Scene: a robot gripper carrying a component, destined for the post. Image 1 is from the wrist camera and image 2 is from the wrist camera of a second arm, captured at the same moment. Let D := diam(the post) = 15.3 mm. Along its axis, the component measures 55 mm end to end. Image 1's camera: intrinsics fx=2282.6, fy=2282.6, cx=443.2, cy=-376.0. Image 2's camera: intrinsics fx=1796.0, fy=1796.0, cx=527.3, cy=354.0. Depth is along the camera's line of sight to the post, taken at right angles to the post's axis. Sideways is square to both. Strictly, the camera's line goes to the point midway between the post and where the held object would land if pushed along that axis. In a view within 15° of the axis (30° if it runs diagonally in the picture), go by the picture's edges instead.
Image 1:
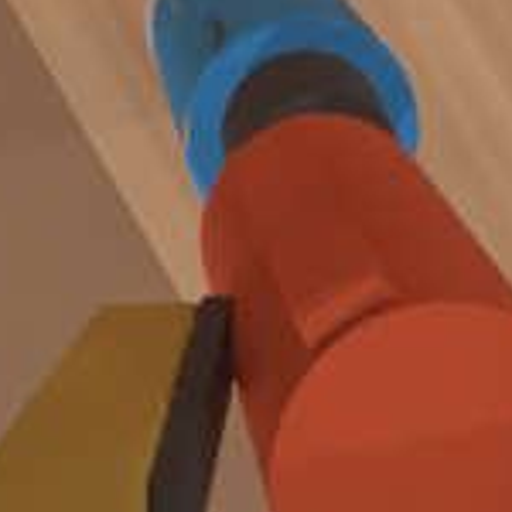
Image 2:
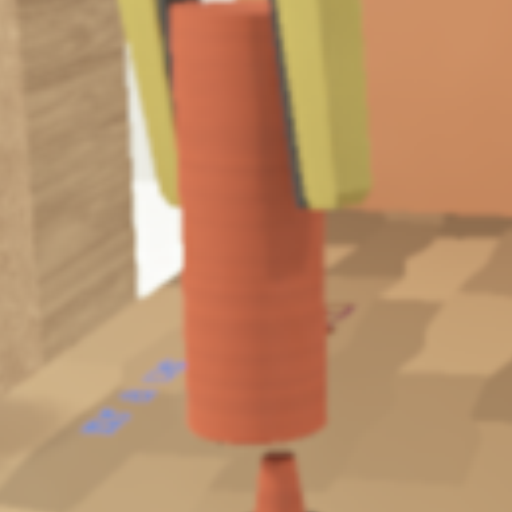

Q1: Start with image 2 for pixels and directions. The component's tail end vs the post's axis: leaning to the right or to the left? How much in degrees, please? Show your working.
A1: Leading end at (258, 422)
50 mm back along its center line: (247, 49)
If it were straight, that would be at (244, 50)
The difference has a component of 3.1 px to the right
At about 7.97 px/mm, that's 3.1 / 7.97 = 0.4 mm
Its tail end leans asin(0.4 / 50) = 0° that way
Final answer: 0°
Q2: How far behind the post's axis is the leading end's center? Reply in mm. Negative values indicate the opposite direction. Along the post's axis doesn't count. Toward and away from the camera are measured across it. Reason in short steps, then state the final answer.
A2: Image 2: leading end at (258, 422), post at (278, 456)
Image 1: leading end at (319, 232), post at (341, 200)
Let g be the gap along the axis, d the offset away from image 2's camera, and s the offset to the right in image 2
s ≈ -2.5 mm
In image 2 it looks 4.6 mm out along the axis: 0.94 g + 0.34 d = 4.6
In image 1 it looks 1.2 mm out along the axis: 0.27 g - 0.87 d - 0.4 s = 1.2
Solving: g = 4.5 mm, d = 1.2 mm
Final answer: +1.2
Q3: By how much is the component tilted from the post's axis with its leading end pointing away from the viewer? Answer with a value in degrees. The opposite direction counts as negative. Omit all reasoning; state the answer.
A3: -1
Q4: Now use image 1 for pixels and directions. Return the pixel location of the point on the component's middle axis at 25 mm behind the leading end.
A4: (363, 320)
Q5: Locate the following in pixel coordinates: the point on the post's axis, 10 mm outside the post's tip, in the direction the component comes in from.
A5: (358, 231)
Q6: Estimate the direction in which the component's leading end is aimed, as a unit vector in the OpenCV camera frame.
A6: [-0.17, 0.02, 0.98]
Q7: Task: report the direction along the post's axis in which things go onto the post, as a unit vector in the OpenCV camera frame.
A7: [-0.18, 0.01, 0.98]
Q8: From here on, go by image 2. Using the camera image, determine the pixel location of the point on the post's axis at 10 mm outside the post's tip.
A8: (275, 385)
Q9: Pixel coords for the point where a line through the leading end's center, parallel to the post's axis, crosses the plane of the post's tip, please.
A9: (259, 454)
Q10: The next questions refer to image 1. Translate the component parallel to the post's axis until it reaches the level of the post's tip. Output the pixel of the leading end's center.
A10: (312, 218)
